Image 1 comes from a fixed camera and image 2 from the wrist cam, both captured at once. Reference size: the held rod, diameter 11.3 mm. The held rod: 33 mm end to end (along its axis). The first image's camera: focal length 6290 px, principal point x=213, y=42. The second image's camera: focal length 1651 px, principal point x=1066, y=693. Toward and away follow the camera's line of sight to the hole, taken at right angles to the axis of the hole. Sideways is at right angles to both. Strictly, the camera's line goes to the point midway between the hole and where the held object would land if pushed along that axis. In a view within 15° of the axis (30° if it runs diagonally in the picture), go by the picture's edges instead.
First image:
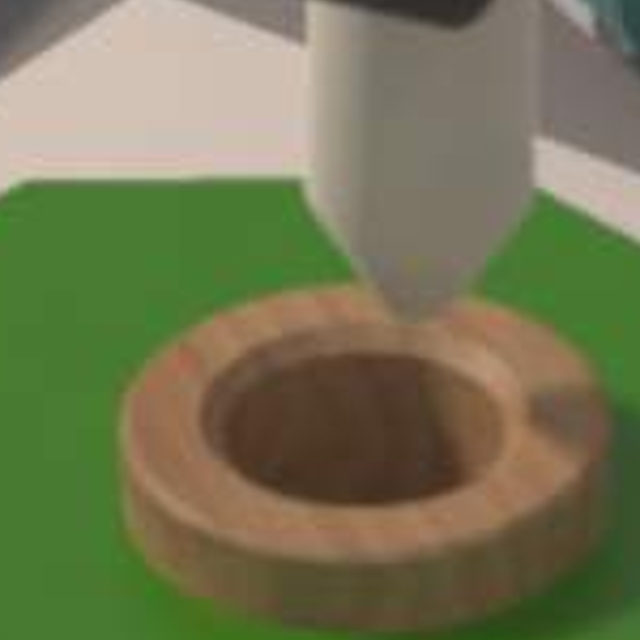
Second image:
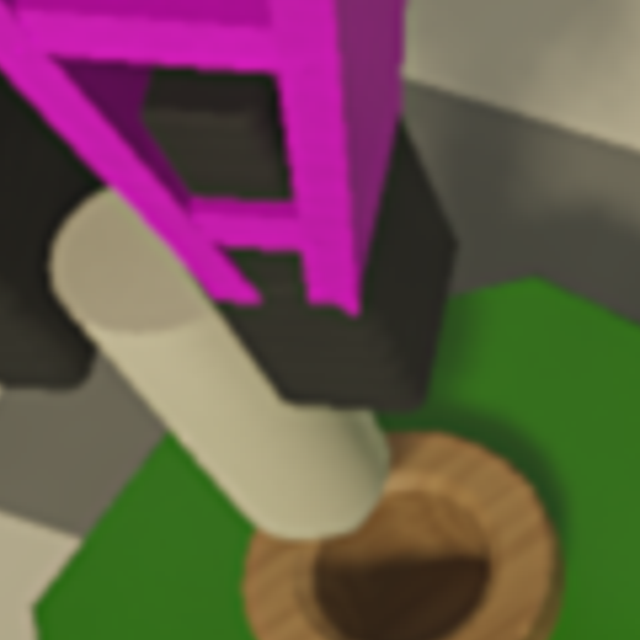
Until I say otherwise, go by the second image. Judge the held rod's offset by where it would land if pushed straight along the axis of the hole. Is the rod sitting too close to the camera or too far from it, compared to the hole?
Too far
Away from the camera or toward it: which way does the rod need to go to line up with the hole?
toward
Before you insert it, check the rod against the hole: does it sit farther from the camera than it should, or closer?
Farther
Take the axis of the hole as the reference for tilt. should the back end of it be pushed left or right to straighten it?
left
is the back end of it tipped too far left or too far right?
right
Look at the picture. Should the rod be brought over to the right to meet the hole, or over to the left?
right
